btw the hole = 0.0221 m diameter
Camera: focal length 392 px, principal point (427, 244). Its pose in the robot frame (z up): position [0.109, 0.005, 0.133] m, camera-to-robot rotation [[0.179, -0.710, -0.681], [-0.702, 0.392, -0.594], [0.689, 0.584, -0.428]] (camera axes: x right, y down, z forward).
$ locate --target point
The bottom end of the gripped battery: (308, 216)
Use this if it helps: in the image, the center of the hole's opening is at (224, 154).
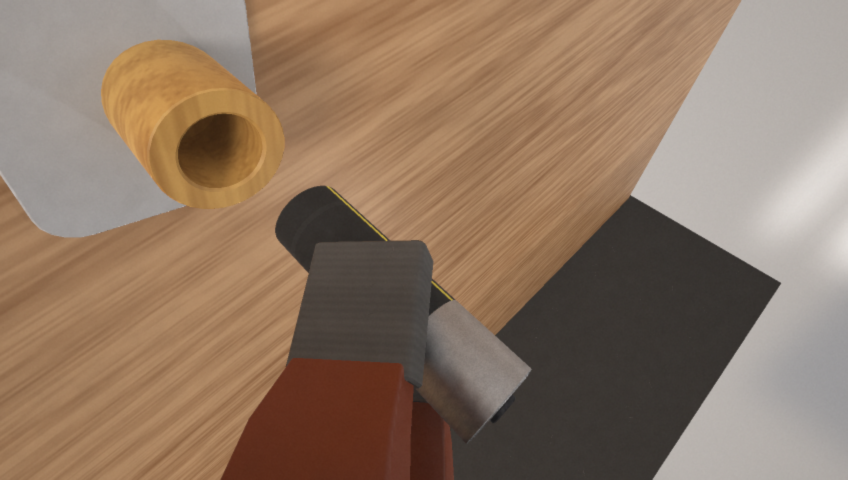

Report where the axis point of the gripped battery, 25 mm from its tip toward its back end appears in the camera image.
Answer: (365, 273)
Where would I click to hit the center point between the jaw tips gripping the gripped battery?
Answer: (396, 281)
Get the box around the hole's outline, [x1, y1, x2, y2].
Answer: [179, 115, 263, 189]
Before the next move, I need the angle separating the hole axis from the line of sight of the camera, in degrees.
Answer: 37
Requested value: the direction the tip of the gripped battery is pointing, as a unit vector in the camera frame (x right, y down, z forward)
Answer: [-0.70, -0.61, 0.37]
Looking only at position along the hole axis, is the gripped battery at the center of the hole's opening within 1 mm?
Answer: no
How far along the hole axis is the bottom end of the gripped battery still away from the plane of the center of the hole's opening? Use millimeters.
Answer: 22 mm
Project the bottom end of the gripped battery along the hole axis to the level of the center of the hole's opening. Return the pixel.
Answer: (267, 175)
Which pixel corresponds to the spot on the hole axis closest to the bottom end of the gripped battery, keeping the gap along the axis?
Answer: (267, 198)
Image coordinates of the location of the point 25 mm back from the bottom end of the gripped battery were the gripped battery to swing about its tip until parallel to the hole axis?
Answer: (363, 271)
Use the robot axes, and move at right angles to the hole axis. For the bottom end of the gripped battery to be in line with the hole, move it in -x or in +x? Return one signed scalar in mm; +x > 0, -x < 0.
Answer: 11
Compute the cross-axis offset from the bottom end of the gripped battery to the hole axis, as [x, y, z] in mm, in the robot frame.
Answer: [10.9, 11.1, 0.0]
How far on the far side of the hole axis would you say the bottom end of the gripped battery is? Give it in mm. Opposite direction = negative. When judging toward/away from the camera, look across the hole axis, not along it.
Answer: 15
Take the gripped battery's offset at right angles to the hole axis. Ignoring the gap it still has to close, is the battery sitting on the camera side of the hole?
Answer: No
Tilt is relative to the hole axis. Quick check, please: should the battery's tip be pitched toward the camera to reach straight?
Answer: No
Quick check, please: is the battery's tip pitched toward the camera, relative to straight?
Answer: Yes
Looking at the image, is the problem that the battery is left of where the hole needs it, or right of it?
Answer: It's right of it.
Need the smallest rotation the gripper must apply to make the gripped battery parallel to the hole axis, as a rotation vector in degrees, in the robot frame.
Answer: [-2, 3, 0]
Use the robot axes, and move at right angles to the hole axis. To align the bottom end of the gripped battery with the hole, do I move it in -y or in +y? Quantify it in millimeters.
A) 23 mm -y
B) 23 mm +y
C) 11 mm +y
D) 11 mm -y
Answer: C
